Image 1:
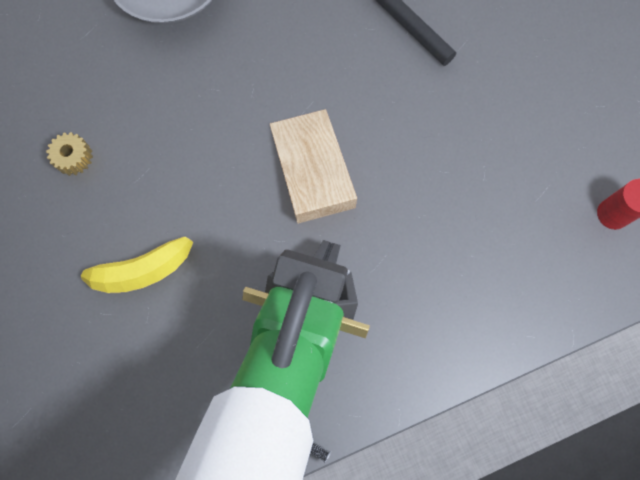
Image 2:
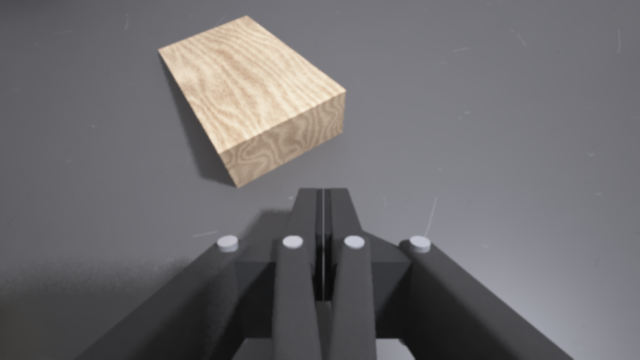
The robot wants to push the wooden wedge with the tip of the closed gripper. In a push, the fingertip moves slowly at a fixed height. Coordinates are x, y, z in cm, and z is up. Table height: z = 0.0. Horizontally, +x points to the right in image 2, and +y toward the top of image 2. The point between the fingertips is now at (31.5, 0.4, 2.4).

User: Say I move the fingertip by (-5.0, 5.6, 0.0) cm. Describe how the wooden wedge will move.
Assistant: It slides, and turns clockwise by about 30° (seen from above).

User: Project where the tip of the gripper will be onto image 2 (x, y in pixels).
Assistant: (211, 100)
